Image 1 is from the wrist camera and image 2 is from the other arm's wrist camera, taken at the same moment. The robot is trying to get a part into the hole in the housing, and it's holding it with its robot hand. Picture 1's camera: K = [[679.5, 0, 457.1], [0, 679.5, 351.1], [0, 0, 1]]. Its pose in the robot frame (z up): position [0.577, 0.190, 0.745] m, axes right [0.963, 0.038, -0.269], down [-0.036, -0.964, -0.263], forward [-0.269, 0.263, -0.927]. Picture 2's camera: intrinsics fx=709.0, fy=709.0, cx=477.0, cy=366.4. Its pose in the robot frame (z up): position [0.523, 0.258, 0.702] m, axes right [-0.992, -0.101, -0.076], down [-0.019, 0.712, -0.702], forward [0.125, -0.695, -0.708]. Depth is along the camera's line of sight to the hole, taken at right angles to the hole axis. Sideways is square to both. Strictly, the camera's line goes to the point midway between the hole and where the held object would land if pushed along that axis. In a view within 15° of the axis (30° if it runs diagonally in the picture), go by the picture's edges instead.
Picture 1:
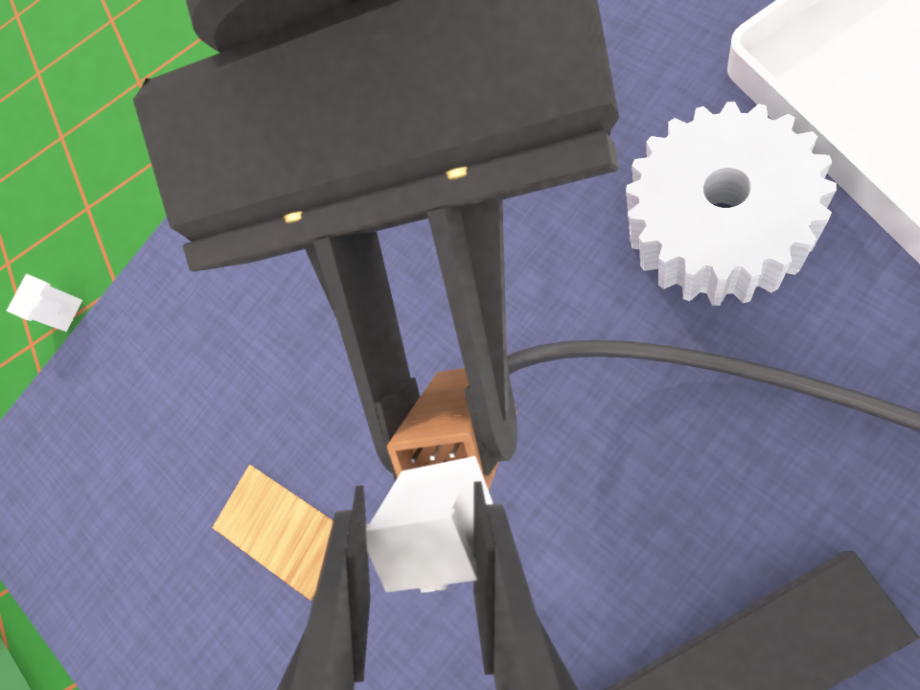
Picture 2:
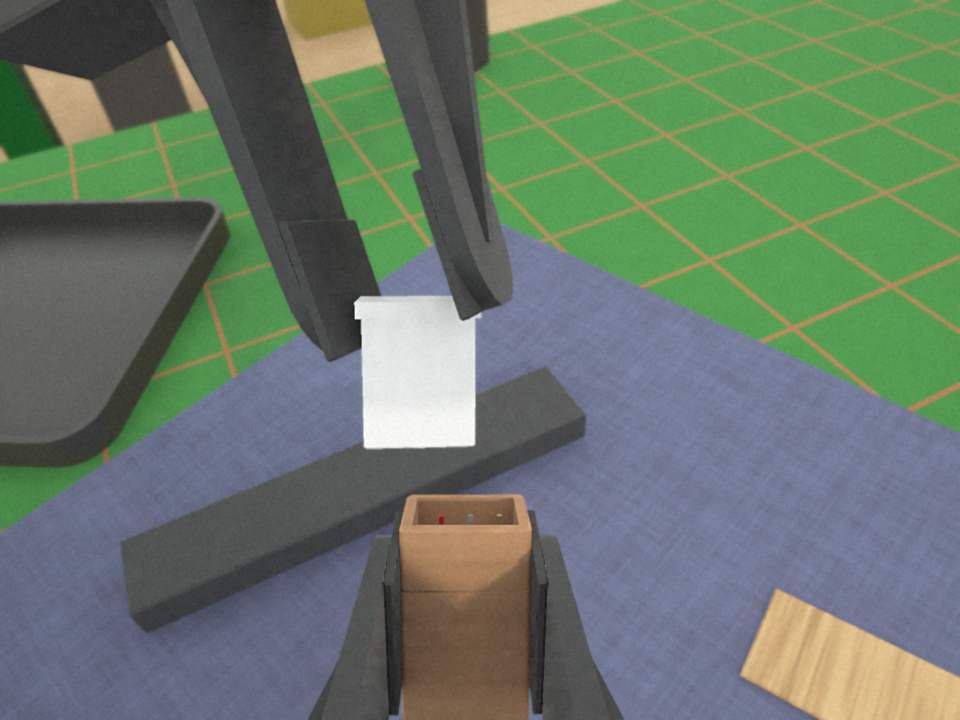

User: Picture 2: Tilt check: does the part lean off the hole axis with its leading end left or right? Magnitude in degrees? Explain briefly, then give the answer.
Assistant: Leading end at (419,436)
10 mm back along its center line: (418,364)
If it were straight, that would be at (418,364)
The difference has a component of 0.0 px right
At about 7.46 px/mm, that's 0.0 / 7.46 = 0.0 mm
Its rear end leans asin(0.0 / 10) = 0° that way
So: 0°

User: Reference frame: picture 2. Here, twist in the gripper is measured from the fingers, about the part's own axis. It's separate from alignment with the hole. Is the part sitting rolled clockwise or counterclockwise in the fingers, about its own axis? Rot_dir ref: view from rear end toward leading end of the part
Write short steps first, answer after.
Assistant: Across its leading end, its midline runs from (366,438) to (471,435)
Square in the fingers, that would run from (371,433) to (469,440)
So it's rolled about 20° counterclockwise
So: Counterclockwise

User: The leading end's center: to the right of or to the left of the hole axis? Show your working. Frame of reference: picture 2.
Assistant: Leading end at (419,436), hole at (465,510)
Gap along the axis ≈ 11.3 mm
Pushed straight in, it lands at (420,516)
Its miss has a component of 45.4 px left
Scale that way ≈ 7.12 px/mm
Offset = 45.4 / 7.12 = 6.4 mm
So: Left

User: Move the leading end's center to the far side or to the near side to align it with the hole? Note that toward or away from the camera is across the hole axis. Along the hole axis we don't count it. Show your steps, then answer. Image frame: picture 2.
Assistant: Picture 2: leading end at (419,436), hole at (465,510)
Picture 1: leading end at (448,489), hole at (436,471)
Let g be the gap along the axis, d the offset away from picture 2's camera, and s the offset to the right in picture 2
s ≈ -6.4 mm
In picture 2 it looks 9.9 mm out along the axis: 0.94 g + 0.34 d + 0.01 s = 9.9
In picture 1 it looks 3.4 mm across the axis (right is positive): 0.66 d - 0.75 s = 3.4
Solving: g = 11.4 mm, d = -2.1 mm
So: Far side

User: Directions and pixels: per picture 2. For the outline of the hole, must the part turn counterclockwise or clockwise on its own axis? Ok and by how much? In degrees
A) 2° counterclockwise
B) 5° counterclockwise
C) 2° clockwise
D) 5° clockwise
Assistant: D

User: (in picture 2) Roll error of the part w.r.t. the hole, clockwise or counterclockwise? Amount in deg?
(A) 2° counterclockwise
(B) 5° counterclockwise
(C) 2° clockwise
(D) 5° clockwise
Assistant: B

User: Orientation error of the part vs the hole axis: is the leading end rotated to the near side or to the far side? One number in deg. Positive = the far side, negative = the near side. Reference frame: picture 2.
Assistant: +1

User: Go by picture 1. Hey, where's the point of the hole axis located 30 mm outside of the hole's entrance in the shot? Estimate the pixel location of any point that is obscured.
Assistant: (385,571)

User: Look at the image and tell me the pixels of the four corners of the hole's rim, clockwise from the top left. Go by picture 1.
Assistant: (395,450), (463,441), (478,491), (411,498)

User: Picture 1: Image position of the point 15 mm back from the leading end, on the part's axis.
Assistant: (424,540)

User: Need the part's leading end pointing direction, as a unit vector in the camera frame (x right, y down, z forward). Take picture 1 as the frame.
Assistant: [0.24, -0.35, 0.90]

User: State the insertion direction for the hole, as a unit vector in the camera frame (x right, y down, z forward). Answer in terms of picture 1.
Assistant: [0.24, -0.37, 0.90]

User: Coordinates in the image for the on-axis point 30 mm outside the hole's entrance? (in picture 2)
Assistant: (465,299)

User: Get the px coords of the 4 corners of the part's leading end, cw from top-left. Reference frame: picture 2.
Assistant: (369,428), (467,426), (474,446), (364,449)

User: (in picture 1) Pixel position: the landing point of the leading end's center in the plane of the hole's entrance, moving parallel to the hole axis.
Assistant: (463,457)
